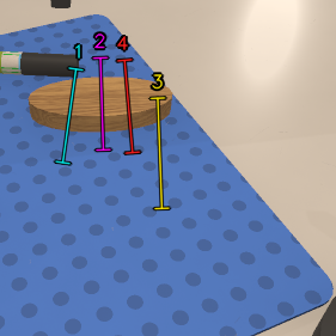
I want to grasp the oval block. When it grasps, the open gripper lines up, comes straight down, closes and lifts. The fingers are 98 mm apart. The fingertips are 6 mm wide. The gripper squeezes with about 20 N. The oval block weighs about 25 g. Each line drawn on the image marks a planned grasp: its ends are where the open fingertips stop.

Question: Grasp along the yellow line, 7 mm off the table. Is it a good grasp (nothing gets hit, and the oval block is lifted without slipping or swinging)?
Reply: No
